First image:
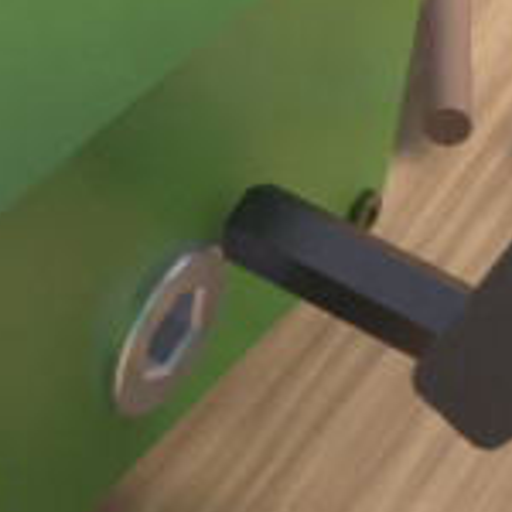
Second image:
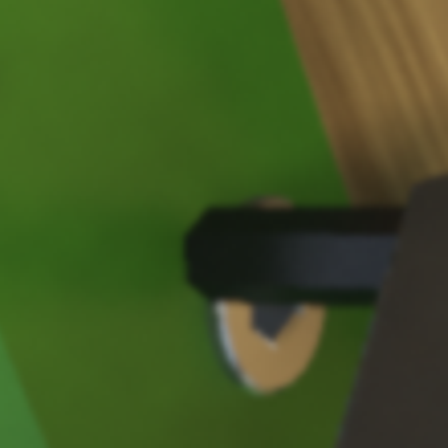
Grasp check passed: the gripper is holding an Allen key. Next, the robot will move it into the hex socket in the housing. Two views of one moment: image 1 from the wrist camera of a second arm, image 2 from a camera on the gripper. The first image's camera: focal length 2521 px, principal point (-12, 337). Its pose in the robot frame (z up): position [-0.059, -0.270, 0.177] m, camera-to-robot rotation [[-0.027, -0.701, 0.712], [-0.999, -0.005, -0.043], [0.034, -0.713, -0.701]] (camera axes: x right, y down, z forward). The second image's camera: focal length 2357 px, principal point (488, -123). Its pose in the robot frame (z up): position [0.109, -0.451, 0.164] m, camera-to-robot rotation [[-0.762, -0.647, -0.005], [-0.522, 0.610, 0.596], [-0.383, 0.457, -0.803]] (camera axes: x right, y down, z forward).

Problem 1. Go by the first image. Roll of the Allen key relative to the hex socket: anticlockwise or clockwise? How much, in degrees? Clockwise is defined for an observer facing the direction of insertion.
0.0 degrees

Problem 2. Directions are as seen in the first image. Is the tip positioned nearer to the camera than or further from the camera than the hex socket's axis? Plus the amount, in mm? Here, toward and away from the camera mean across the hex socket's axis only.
1 mm further

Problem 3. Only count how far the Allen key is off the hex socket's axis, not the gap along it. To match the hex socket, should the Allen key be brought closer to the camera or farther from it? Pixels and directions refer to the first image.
Closer

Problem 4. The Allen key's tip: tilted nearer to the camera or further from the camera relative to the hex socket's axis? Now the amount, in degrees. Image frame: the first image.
0.4 degrees further

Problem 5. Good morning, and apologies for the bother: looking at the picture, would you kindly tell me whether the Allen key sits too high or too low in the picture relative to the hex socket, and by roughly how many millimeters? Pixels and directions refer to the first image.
Too high, by 12 mm
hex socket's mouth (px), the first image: (174, 334)
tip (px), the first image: (243, 218)
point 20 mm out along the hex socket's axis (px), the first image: (368, 439)
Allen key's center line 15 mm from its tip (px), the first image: (388, 293)
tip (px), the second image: (205, 253)
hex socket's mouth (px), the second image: (276, 293)
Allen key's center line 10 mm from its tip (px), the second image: (307, 255)
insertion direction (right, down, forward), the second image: [-0.89, 0.06, 0.46]
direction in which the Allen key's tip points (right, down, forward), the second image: [-0.89, 0.06, 0.46]
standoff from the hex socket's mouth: 0 mm
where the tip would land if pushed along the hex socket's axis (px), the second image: (203, 253)
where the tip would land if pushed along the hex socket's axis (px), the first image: (241, 217)

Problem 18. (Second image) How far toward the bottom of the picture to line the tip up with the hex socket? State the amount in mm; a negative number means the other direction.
+3

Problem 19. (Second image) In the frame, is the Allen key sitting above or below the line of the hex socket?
Above
